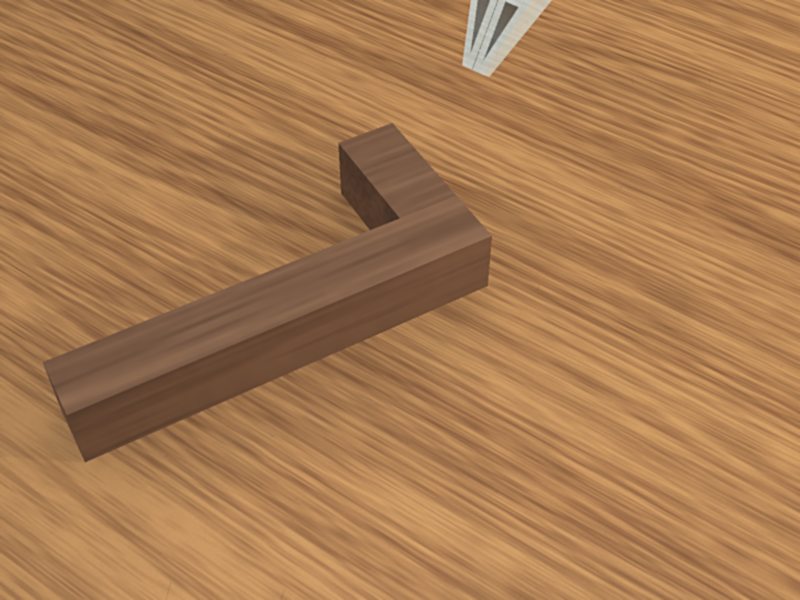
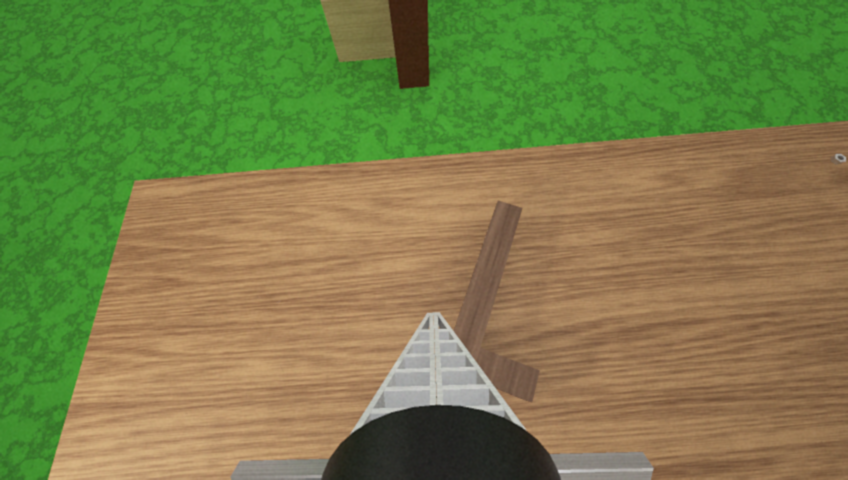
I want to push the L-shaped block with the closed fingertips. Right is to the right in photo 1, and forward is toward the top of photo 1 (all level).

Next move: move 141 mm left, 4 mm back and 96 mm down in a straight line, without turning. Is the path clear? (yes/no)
yes
